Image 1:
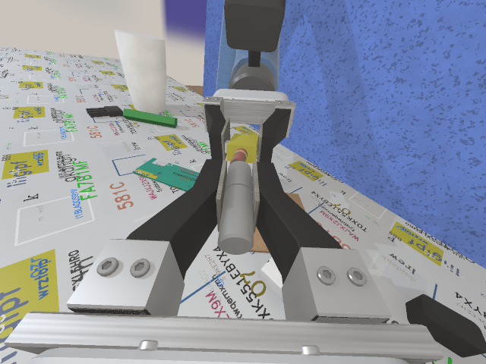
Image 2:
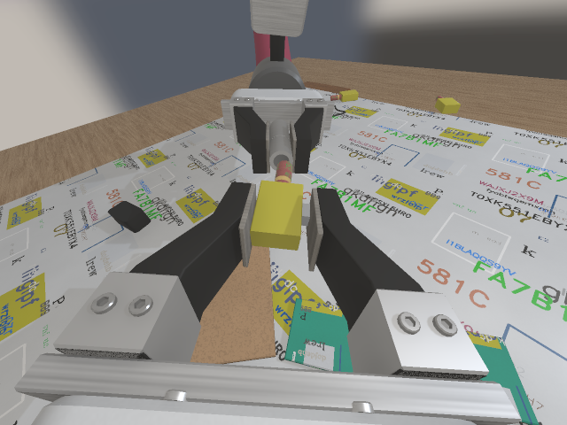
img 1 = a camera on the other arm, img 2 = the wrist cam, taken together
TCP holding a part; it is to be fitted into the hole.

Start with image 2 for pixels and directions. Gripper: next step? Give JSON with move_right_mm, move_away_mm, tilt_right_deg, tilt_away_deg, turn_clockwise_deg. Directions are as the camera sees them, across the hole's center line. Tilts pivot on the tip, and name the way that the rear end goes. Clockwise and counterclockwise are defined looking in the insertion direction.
{"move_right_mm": -1.8, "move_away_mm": -0.1, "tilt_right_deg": 8, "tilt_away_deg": -8, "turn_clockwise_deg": 0}
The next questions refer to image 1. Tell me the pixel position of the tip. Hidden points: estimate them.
(236, 165)
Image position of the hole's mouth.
(239, 170)
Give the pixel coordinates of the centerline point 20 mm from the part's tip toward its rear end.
(241, 153)
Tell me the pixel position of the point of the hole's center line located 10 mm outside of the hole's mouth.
(239, 161)
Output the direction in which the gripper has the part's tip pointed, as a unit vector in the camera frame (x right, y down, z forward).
[-0.14, 0.49, -0.86]
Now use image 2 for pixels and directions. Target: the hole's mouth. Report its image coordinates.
(281, 161)
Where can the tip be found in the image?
(284, 166)
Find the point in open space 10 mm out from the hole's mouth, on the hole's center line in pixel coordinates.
(281, 171)
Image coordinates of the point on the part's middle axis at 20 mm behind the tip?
(281, 192)
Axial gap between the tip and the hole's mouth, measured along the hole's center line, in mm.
6 mm
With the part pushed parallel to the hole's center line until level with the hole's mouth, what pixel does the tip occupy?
(284, 161)
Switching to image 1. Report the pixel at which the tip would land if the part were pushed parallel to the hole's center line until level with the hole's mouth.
(236, 170)
